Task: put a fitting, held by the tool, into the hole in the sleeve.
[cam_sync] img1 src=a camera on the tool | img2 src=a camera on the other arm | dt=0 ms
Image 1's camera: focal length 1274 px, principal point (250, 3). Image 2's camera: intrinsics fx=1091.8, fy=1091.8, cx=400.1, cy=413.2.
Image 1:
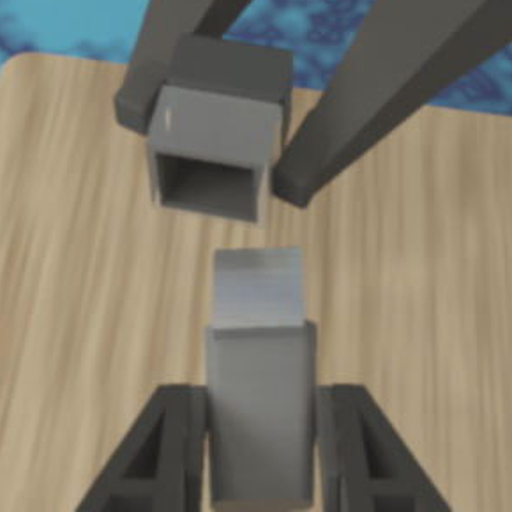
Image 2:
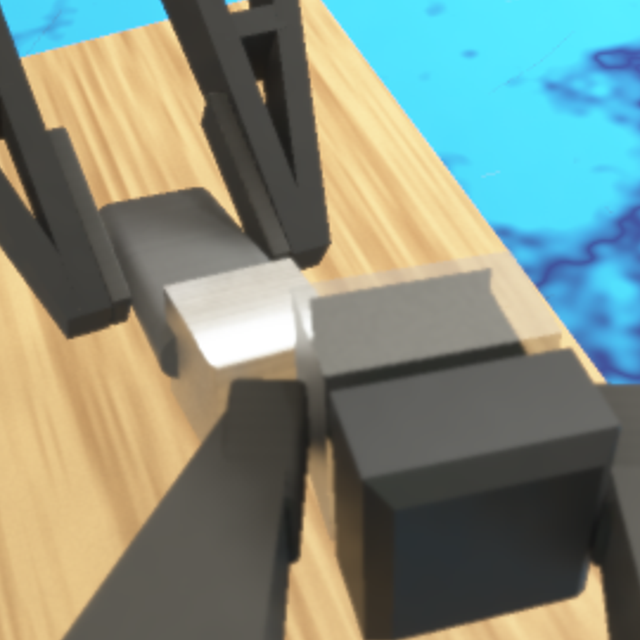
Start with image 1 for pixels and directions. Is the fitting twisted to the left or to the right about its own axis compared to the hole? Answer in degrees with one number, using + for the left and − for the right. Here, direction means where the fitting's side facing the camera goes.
4
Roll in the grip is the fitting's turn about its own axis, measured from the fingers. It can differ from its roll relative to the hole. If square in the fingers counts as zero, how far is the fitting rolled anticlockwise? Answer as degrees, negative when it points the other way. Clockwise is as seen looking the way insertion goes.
4
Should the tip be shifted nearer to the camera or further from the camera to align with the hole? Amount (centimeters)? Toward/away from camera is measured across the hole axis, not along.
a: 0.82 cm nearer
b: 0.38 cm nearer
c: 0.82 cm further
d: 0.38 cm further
a
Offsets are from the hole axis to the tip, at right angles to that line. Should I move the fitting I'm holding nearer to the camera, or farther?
I should move it nearer.
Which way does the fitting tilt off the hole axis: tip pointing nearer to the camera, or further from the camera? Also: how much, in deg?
Further, 2°
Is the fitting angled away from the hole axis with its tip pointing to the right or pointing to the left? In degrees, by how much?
Left, 12°
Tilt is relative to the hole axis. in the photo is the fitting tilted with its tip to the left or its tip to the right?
left
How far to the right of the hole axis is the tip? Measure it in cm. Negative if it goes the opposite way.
1.11
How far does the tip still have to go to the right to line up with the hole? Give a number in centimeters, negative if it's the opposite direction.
-1.11
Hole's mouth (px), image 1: (207, 188)
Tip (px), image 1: (260, 268)
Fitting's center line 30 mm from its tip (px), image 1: (261, 455)
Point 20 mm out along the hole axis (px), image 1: (177, 302)
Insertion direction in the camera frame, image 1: [0.20, -0.75, 0.63]
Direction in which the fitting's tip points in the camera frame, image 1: [0.00, -0.76, 0.65]
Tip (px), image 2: (281, 403)
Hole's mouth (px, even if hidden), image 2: (400, 355)
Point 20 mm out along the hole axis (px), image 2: (344, 232)
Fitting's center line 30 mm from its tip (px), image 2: (175, 244)
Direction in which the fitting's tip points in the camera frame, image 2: [0.48, 0.62, -0.63]
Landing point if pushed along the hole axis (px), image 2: (297, 451)
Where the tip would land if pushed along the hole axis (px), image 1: (268, 230)
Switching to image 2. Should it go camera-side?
Yes.
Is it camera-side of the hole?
No.
